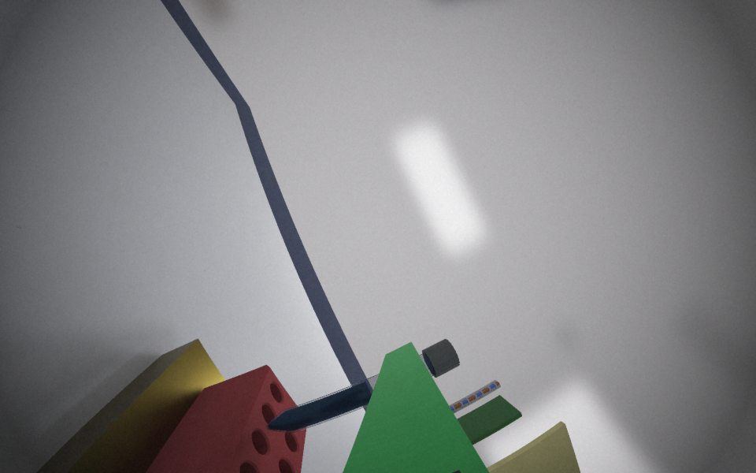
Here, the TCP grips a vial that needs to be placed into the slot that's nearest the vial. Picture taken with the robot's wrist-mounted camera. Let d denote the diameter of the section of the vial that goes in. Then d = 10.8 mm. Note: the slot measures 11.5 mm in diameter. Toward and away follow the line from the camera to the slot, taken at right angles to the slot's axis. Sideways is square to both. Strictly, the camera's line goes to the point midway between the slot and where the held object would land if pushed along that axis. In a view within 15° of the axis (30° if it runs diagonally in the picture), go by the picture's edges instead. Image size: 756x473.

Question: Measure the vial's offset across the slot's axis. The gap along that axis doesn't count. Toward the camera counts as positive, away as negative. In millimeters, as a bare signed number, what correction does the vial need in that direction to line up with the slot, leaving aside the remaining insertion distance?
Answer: 1.5

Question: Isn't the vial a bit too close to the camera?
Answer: No

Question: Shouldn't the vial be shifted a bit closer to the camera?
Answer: Yes

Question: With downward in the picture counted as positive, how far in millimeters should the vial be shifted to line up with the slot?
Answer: +5.5 mm

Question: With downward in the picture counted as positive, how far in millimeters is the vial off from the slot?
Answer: -5.5 mm

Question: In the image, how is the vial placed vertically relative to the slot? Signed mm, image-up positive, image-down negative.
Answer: +5.5 mm

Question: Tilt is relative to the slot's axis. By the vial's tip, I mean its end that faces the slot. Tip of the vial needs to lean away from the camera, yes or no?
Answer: Yes

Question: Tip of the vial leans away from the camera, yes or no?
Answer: No

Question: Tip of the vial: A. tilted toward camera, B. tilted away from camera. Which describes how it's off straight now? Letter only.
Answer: A
